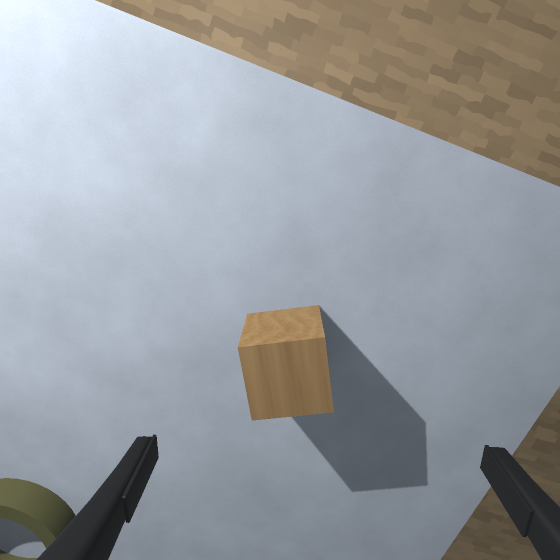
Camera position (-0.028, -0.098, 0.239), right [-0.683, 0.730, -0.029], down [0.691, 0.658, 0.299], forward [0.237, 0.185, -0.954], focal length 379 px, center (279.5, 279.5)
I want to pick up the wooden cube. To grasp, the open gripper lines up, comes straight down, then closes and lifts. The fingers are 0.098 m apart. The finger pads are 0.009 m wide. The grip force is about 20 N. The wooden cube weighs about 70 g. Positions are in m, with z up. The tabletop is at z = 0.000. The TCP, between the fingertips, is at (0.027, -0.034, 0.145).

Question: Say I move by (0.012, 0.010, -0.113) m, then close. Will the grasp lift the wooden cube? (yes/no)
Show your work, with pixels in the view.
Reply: Open fingertips: (221, 332) and (384, 336)
Their height above the table: 0.032 m
Way in: clear.
The fingers overlap it by 0.017 m from their tips.
Width at the pads: 0.048 m
Once gripped, the pads press on it head-on.
Weight: about 70 g
Center of mass: (287, 359), 0.022 m horizontally from the middle of where it's gripped
The pads can hold that.
Answer: yes
